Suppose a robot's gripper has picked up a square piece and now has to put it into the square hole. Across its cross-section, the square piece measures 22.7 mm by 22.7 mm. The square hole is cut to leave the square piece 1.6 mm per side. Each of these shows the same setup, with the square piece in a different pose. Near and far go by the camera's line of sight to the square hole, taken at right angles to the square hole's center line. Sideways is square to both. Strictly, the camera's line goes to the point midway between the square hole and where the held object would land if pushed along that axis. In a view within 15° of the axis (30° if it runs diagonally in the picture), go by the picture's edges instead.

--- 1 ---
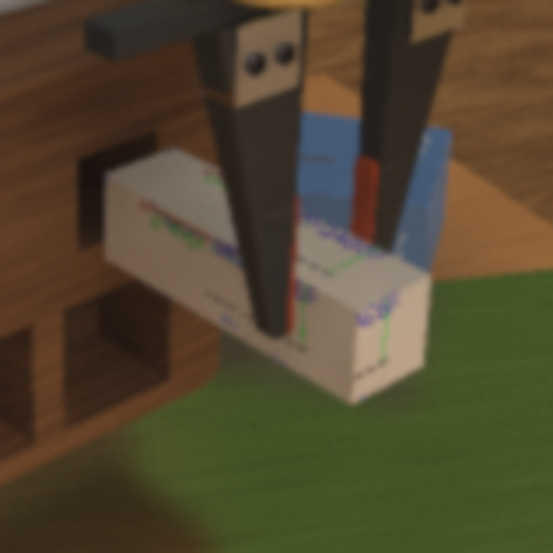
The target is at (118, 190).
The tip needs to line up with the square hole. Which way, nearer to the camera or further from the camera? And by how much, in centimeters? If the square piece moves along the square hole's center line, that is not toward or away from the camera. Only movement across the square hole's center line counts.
0.0 cm
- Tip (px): (140, 202)

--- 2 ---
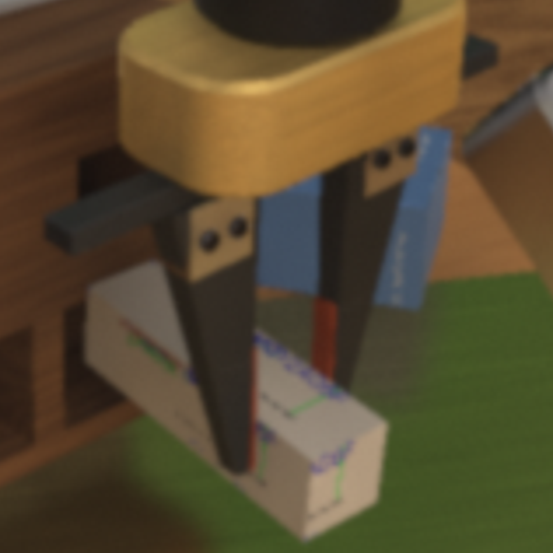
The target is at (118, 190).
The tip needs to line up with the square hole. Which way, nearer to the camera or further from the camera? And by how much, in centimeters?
Nearer, 2.2 cm
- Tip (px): (122, 309)

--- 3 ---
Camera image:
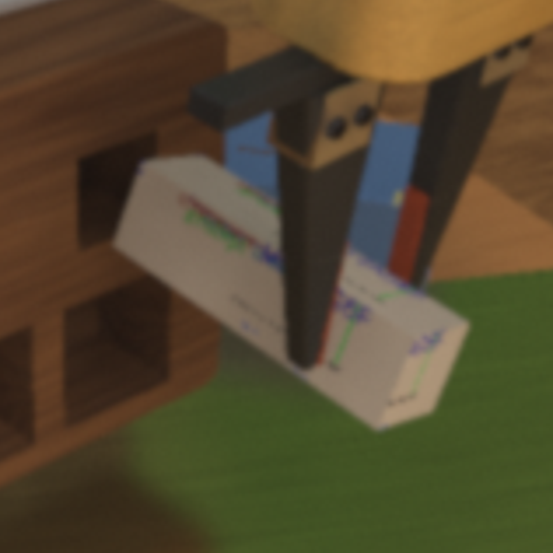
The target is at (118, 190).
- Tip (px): (158, 199)

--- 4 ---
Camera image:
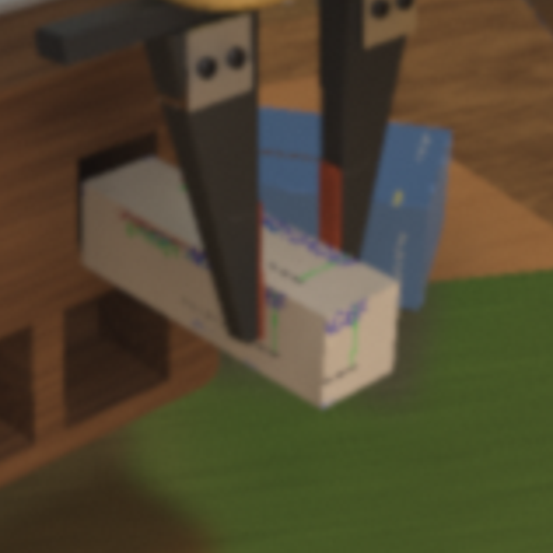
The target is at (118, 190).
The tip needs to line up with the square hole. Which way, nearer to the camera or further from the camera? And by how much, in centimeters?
Nearer, 0.3 cm
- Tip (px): (117, 210)

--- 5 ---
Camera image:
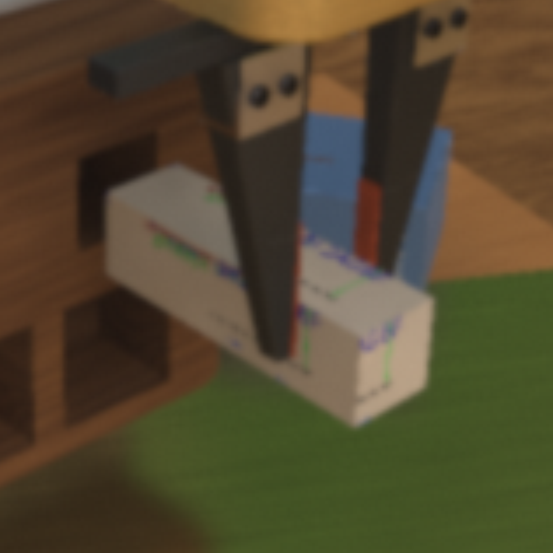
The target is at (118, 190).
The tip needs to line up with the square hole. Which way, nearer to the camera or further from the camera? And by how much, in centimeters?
Nearer, 0.2 cm
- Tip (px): (142, 218)
